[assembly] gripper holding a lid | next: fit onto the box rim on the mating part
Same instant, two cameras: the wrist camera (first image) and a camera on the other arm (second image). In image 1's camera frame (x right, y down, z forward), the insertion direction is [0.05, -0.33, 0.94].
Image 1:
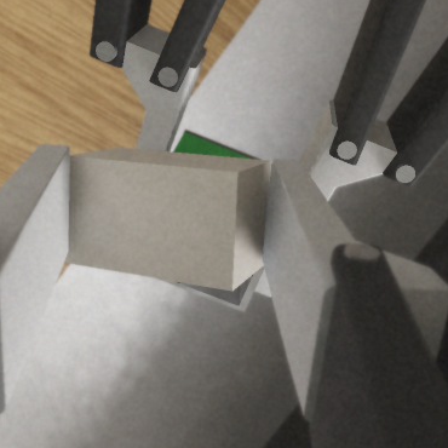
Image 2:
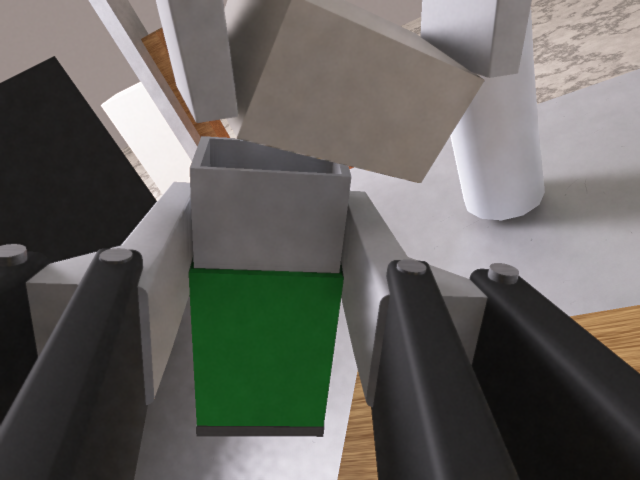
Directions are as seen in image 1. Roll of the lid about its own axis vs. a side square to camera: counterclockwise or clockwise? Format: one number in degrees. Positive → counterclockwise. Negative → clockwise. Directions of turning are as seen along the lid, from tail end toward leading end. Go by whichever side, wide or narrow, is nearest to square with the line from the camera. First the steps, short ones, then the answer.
Across its leading end, its midline runs from (189, 251) to (191, 153)
Square to the camera, that would run from (208, 249) to (172, 156)
So it's rolled about 26° clockwise
Answer: -26
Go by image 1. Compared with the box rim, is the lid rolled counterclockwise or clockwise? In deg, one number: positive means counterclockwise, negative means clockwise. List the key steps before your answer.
Across its leading end, its midline runs from (189, 251) to (191, 153)
Matched to the box rim, that would run from (173, 246) to (208, 158)
So it's rolled about 21° counterclockwise
Answer: 21
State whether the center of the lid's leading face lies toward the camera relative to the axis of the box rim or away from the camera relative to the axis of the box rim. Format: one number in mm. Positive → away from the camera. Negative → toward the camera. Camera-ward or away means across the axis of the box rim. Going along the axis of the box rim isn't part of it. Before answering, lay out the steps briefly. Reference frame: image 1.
Image 1: leading end at (190, 203), box rim at (197, 259)
Image 2: leading end at (313, 132), box rim at (272, 155)
Let g be the gap along the axis, d the offset away from image 1's camera, and s the offset to the right in image 1
s ≈ -5.3 mm
In image 1 it looks -11.6 mm out along the axis: 0.42 g + 0.91 d + 0.04 s = -11.6
In image 2 it looks 4.4 mm out along the axis: 0.93 g + 0.37 d - 0.04 s = 4.4
Solving: g = 11.6 mm, d = -17.9 mm
Answer: -17.9
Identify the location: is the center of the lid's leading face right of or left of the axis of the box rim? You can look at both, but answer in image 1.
Left
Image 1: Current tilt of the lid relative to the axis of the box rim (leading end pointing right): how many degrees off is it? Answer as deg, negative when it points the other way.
20
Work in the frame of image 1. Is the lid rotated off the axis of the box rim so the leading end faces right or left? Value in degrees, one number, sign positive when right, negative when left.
20
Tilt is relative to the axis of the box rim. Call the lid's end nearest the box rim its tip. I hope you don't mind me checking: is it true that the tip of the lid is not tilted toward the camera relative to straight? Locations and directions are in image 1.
Yes
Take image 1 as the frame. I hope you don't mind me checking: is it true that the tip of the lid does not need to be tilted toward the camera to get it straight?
No
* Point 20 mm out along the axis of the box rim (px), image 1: (188, 297)
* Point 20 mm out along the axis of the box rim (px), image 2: (276, 59)
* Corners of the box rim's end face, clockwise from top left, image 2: (201, 136), (342, 144), (351, 176), (189, 167)
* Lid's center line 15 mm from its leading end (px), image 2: (352, 50)
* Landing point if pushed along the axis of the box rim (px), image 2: (308, 193)
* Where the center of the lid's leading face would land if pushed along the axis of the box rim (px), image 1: (196, 187)
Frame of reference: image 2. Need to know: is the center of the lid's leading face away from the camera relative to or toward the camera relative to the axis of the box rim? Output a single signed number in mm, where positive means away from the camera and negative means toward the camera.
-17.2
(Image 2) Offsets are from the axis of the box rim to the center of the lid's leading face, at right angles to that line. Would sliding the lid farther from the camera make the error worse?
No
